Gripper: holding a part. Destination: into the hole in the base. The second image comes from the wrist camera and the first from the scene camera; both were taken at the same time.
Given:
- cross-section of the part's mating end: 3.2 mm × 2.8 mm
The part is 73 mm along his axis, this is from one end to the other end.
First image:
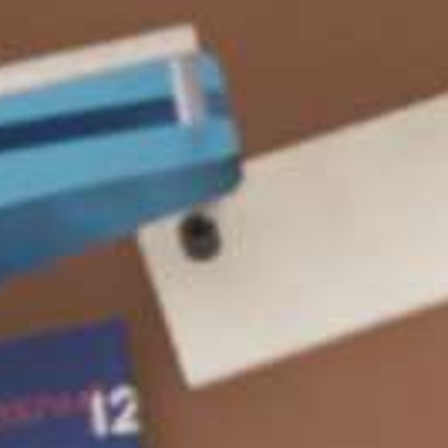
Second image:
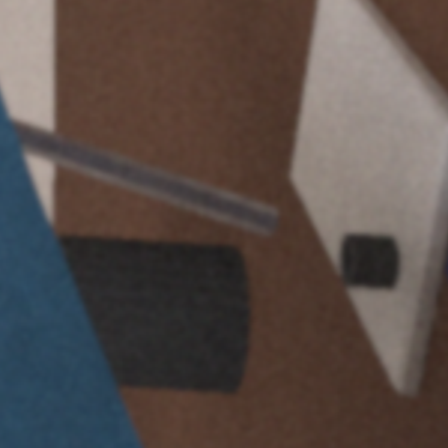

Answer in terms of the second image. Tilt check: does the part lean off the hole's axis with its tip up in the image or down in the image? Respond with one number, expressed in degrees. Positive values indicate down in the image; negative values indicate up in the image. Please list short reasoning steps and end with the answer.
Tip at (273, 223)
20 mm back along its center line: (105, 165)
If it were straight, that would be at (93, 211)
The difference has a component of 45.8 px up in the image
At about 9.26 px/mm, that's 45.8 / 9.26 = 4.9 mm
Its tail end leans asin(4.9 / 20) = 14° that way, so its tip points down in the image
Answer: 14
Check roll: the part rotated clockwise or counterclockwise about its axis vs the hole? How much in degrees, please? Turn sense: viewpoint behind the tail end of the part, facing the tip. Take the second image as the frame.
Can't tell exactly from this view: somewhere between 29° clockwise and 7° counterclockwise. A closer look or another angle would help.
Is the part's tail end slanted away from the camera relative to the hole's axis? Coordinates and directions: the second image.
No
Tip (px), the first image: (210, 209)
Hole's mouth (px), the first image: (197, 228)
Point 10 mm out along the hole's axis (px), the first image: (187, 192)
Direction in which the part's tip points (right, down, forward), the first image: [-0.03, 0.31, 0.95]
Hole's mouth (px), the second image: (347, 259)
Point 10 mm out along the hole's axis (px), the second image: (256, 253)
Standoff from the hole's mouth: 8.0 mm
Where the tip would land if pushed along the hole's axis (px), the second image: (345, 228)
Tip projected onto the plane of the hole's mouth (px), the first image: (218, 237)
